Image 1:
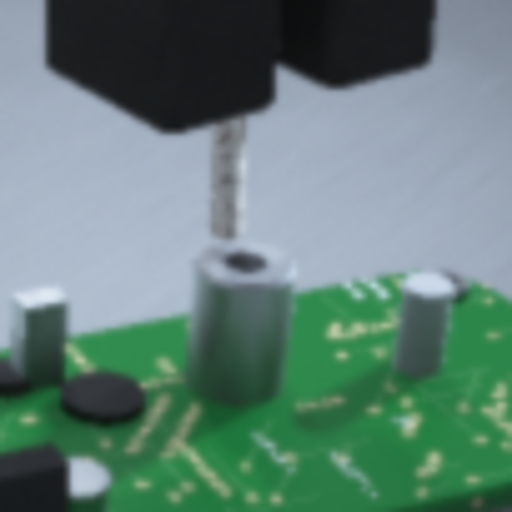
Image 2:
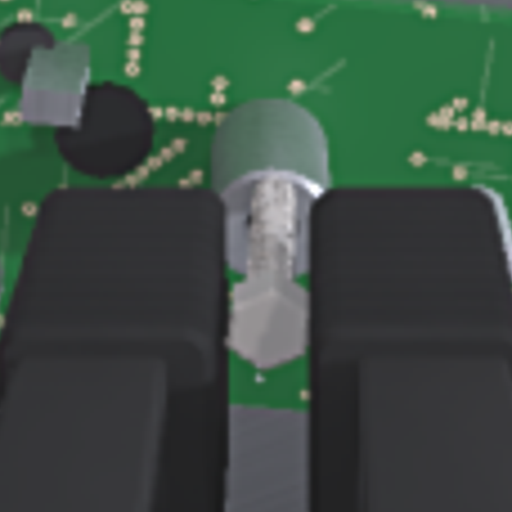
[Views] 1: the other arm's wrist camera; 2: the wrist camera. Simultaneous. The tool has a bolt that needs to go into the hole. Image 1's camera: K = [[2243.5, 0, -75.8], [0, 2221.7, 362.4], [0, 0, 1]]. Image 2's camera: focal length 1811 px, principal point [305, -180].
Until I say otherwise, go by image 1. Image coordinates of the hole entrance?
[245, 262]
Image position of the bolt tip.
[225, 233]
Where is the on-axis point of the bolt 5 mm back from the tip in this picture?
[227, 181]
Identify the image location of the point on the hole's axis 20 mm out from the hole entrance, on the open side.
[267, 44]
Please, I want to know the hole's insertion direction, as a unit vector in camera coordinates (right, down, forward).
[-0.02, 0.86, 0.51]
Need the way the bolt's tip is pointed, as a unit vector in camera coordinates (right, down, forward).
[0.04, 0.87, 0.49]
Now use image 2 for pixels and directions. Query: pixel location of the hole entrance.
[271, 228]
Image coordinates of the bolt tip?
[273, 195]
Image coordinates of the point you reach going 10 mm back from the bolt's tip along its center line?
[271, 265]
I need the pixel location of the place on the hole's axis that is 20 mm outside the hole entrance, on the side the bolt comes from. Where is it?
[277, 397]
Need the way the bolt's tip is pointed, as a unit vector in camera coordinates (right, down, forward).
[0.00, -0.24, 0.97]
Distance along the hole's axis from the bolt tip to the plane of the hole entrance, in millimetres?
1.2 mm
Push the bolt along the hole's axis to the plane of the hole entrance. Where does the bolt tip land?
[273, 187]
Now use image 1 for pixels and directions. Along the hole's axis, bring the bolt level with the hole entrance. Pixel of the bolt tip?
[224, 246]
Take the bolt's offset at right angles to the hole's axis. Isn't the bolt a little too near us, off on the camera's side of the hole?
No
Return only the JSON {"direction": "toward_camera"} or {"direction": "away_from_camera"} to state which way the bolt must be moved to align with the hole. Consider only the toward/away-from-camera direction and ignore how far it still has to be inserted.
{"direction": "toward_camera"}
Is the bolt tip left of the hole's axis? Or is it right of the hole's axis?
Left
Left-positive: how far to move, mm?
-1.9 mm
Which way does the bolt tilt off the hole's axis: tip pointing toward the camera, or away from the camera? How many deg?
Toward, 1°
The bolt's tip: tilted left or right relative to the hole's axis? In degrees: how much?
Right, 3°
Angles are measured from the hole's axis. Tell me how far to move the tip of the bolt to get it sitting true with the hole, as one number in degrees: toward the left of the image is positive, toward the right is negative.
3°
